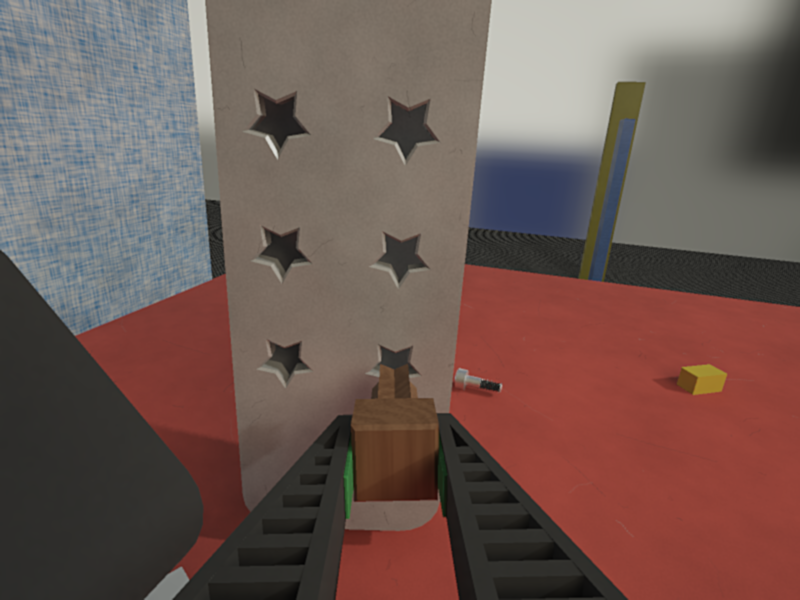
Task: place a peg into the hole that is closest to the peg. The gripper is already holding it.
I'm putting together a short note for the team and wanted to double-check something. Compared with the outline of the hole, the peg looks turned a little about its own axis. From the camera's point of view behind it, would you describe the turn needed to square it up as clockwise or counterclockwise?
Clockwise
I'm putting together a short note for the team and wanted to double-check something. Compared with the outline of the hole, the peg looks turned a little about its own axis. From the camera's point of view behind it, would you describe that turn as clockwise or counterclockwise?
Counterclockwise
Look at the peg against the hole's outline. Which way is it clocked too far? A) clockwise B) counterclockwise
B
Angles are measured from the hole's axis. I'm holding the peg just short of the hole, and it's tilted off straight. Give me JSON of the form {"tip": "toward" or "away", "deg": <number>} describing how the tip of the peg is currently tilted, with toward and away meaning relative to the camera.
{"tip": "away", "deg": 7}
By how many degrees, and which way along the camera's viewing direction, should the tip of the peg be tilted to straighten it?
7° toward the camera
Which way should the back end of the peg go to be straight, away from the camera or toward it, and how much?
Away from the camera, 7 degrees.
